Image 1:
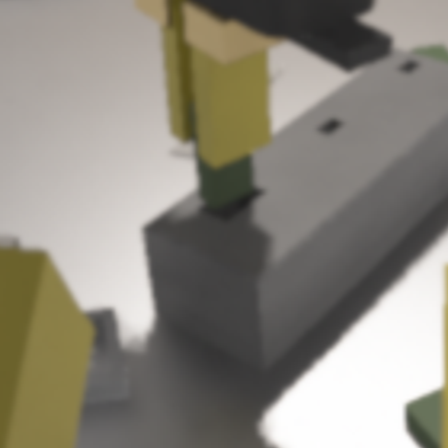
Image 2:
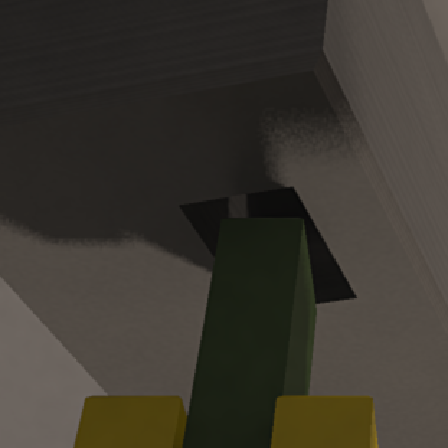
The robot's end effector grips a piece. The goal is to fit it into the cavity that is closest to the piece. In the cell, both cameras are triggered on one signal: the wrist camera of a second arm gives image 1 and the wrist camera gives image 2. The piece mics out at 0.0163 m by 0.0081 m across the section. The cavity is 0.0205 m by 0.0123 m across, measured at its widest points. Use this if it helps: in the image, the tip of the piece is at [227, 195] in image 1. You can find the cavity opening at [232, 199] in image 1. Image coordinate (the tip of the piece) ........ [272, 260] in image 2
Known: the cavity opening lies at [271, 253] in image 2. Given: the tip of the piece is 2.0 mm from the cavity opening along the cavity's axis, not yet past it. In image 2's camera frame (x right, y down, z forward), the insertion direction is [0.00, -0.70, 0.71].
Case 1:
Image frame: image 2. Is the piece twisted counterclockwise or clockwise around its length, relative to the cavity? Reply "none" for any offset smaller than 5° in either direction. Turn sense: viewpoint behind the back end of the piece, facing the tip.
clockwise
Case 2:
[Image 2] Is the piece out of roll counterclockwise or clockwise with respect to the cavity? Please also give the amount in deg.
clockwise, 15°
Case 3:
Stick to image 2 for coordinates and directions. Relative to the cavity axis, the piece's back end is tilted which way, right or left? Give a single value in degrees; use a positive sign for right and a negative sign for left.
0
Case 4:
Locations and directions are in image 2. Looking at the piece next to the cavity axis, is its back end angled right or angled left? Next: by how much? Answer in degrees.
0°
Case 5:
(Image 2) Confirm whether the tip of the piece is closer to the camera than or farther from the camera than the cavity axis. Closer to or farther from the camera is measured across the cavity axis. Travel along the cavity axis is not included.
closer
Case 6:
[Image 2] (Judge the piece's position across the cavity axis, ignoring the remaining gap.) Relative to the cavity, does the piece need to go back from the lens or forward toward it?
Back from the lens, 2 mm.
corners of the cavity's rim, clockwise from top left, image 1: [196, 208], [237, 178], [267, 191], [227, 222]
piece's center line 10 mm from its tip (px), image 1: [224, 169]
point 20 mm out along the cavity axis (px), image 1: [228, 146]
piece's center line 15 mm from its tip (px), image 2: [254, 392]
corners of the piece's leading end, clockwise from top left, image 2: [232, 217], [296, 217], [309, 300], [249, 300]
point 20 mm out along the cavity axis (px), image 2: [248, 430]
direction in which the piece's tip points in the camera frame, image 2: [0.00, -0.70, 0.72]
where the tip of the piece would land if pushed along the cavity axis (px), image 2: [274, 244]
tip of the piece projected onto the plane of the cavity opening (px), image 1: [227, 201]
